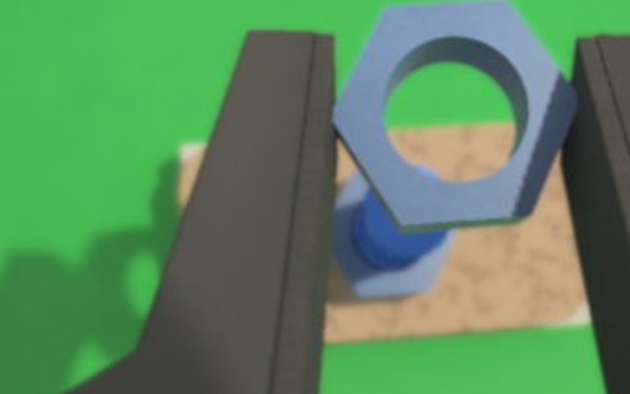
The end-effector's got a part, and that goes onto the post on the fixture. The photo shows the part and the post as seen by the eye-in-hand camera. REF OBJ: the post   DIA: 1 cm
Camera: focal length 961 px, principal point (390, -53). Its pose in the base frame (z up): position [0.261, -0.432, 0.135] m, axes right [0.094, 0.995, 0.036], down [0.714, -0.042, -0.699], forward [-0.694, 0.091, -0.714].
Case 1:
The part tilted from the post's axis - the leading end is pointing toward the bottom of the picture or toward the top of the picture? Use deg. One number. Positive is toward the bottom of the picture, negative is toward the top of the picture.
-0.2
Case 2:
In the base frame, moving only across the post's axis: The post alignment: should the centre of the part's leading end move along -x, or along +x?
+x
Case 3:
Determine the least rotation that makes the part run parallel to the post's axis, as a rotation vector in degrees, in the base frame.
[-4, 0, 2]
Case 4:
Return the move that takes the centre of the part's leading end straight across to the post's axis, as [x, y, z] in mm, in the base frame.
[3.6, -1.1, -1.6]
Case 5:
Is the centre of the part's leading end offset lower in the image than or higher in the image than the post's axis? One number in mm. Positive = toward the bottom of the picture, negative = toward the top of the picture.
-4
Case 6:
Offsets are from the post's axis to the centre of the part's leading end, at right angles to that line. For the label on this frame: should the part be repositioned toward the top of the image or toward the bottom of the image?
Bottom
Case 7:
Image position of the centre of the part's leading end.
(449, 127)
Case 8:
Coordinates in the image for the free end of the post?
(409, 210)
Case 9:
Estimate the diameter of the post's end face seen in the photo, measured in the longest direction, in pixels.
93 px
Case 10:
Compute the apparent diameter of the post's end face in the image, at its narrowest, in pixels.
89 px
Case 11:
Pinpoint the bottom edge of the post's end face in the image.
(409, 257)
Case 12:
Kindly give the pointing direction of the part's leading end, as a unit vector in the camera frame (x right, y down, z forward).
[0.00, 0.35, 0.94]
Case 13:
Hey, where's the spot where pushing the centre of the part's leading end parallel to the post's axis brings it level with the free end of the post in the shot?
(416, 172)
